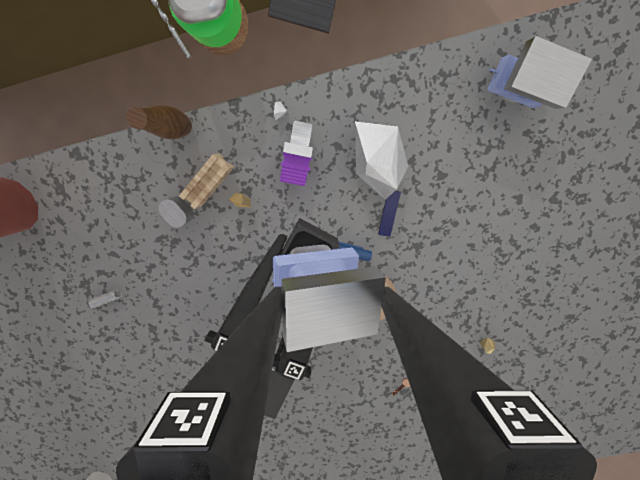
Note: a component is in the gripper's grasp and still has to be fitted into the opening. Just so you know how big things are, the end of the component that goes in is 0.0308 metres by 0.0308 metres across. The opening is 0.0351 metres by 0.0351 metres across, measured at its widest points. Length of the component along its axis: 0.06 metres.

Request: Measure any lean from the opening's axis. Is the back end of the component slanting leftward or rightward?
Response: It slants rightward.
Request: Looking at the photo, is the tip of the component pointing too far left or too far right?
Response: It's pointing too far left.
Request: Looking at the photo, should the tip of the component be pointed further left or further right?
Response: It should be pointed further right.
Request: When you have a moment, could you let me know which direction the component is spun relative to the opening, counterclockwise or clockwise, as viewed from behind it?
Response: Counterclockwise
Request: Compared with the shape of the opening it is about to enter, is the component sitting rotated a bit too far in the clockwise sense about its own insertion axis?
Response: No
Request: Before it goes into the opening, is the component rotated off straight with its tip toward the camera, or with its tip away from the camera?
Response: It's rotated with its tip toward the camera.
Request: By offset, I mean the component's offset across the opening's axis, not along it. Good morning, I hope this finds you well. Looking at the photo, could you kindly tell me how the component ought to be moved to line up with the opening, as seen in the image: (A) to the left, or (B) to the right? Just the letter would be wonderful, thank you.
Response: A
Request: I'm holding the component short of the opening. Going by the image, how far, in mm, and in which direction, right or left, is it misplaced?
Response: 2 mm, right
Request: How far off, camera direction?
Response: 3 mm too close to the camera.
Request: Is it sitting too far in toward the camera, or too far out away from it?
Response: Too far in toward the camera
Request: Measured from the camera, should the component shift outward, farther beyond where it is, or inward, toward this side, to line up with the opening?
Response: Outward
